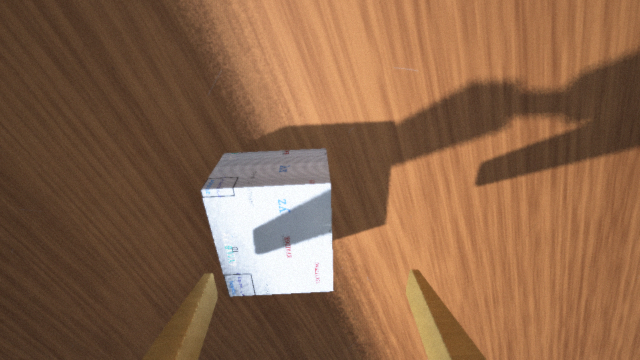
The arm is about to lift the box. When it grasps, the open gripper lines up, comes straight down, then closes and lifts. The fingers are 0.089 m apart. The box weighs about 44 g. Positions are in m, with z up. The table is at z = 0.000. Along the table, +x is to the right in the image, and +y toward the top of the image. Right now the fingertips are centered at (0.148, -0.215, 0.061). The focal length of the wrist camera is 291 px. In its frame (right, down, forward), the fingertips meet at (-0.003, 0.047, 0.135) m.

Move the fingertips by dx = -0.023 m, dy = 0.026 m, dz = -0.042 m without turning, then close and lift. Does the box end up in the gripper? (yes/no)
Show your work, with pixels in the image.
Open fingertips: (187, 188) and (351, 186)
Their height above the table: 0.019 m
Way in: clear.
The fingers overlap it by 0.023 m from their tips.
Width at the pads: 0.059 m
Once gripped, the pads press on it head-on.
Weight: about 44 g
Center of mass: (278, 221), 0.022 m horizontally from the middle of where it's gripped
The pads can hold that.
Answer: yes

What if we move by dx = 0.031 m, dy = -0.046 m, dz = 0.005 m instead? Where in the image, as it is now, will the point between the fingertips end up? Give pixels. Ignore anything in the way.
(372, 349)

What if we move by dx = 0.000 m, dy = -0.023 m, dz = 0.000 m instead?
(313, 314)

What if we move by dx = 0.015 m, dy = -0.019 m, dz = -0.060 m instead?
(334, 232)

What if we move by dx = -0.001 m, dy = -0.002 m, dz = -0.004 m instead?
(310, 278)

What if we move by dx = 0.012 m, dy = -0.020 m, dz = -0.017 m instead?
(335, 283)

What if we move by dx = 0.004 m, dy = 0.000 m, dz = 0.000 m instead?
(321, 281)

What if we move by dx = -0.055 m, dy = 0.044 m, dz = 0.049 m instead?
(81, 319)

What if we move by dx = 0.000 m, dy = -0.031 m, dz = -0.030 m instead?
(312, 278)
